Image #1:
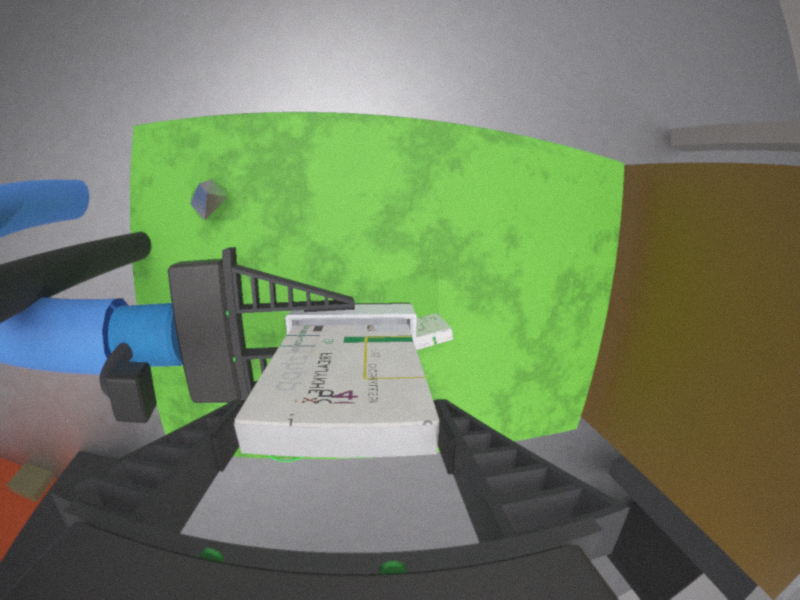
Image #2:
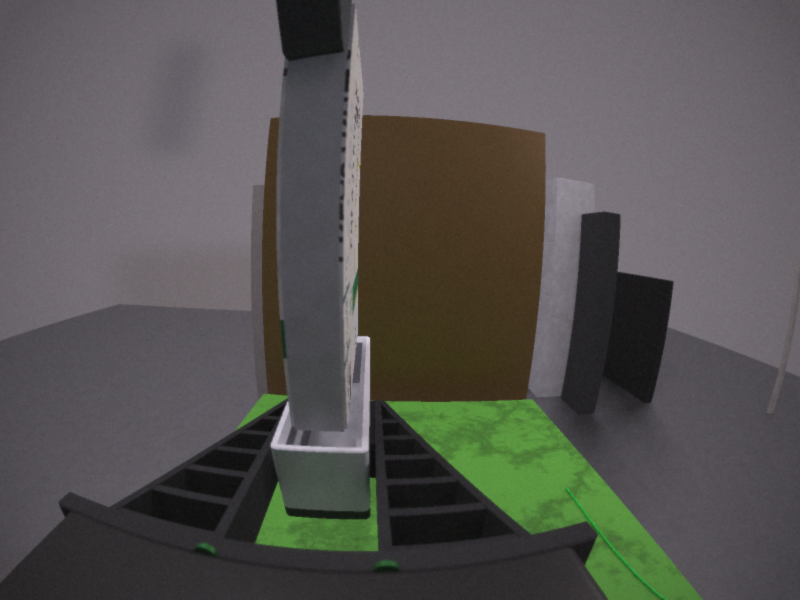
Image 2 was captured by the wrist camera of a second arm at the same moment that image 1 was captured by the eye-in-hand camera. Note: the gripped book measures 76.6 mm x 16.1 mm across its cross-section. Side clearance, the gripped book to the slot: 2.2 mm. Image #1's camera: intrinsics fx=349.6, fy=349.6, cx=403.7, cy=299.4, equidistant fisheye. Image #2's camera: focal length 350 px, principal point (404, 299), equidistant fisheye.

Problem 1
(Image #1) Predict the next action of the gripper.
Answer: It's lined up and straight, so slide it straight in.
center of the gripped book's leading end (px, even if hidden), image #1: (350, 335)
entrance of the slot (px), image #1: (350, 334)
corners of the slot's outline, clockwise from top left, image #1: (291, 320), (410, 319), (410, 347), (293, 348)
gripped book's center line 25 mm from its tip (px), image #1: (348, 350)
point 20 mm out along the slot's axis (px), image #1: (349, 345)
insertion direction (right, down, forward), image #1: [-0.09, -0.25, 0.96]
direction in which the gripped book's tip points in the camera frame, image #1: [-0.09, -0.25, 0.96]
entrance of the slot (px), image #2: (333, 377)
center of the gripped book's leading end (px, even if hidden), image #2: (332, 371)
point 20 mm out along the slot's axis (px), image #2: (331, 328)
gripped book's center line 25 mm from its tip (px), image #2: (330, 308)
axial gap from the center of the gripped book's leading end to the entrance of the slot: 2.5 mm
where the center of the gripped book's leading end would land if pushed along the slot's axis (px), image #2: (333, 377)
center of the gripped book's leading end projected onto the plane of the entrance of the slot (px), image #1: (350, 334)
